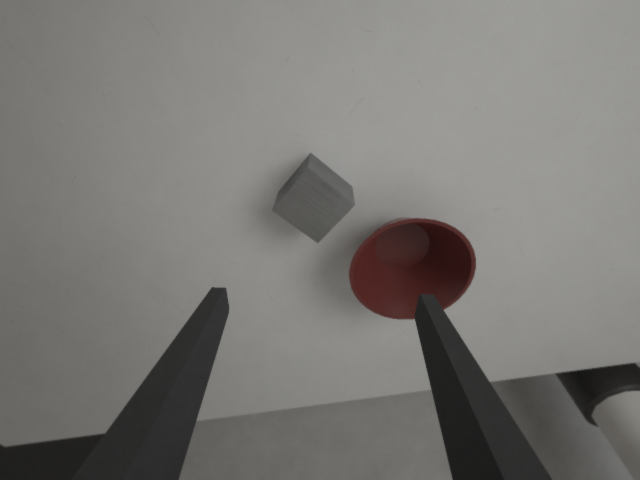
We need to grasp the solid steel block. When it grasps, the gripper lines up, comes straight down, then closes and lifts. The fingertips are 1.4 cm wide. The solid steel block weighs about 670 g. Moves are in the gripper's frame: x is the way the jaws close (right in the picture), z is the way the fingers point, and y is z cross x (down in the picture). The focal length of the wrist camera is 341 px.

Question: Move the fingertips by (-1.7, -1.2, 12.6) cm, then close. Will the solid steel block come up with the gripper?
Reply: No.

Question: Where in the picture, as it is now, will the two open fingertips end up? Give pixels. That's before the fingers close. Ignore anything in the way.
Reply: (246, 173) and (359, 177)
